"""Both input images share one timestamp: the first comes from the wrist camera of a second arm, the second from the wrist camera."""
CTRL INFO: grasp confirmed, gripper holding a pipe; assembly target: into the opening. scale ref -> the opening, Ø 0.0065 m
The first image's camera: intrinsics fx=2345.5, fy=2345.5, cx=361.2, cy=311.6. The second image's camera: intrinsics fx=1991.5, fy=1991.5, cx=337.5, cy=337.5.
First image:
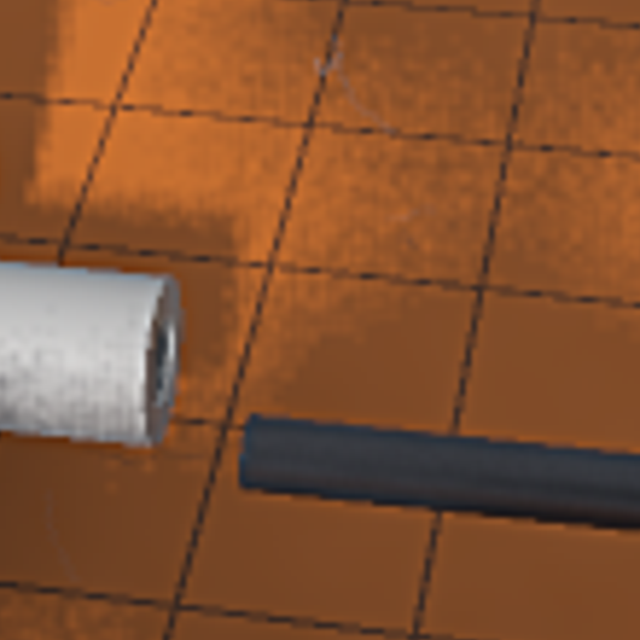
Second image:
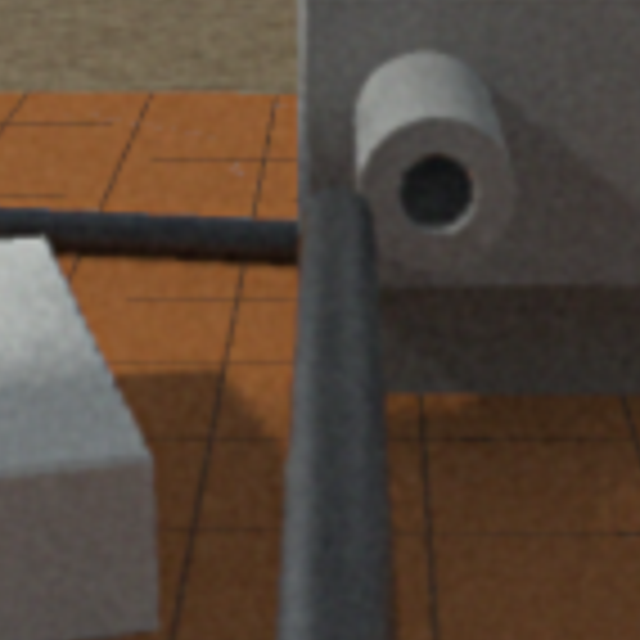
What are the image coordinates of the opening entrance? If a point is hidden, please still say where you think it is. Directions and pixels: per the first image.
(163, 361)

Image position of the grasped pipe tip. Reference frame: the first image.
(246, 452)

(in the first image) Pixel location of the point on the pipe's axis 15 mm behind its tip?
(439, 472)

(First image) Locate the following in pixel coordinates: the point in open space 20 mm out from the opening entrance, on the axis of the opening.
(410, 386)

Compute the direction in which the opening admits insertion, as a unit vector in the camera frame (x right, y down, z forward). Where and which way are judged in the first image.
[-0.99, -0.10, 0.12]

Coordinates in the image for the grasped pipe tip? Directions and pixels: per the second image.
(338, 222)

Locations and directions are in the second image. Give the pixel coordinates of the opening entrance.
(436, 194)

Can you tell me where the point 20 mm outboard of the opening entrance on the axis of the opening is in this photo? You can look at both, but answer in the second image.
(448, 267)

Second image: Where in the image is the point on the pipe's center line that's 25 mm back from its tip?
(338, 326)

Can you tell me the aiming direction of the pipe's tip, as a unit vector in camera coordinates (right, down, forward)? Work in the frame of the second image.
[0.00, -0.35, 0.94]

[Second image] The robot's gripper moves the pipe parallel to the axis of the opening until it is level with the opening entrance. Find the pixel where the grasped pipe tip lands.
(338, 193)

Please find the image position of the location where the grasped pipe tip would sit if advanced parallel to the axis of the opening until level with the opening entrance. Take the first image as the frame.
(140, 441)

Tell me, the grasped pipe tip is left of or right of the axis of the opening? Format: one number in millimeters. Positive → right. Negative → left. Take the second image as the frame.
-8.4

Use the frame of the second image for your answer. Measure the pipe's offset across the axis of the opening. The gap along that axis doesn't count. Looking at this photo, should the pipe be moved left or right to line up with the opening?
It should be moved right.

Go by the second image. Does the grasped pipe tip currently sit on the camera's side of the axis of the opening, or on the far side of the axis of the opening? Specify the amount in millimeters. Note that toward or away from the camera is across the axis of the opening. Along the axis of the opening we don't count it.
0.8 mm to the camera's side

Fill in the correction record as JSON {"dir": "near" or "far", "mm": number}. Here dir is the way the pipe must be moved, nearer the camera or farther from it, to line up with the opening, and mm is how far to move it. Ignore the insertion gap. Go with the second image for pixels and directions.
{"dir": "far", "mm": 0.8}

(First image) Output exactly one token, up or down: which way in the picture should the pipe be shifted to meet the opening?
up

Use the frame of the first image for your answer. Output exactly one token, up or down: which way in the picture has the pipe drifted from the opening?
down
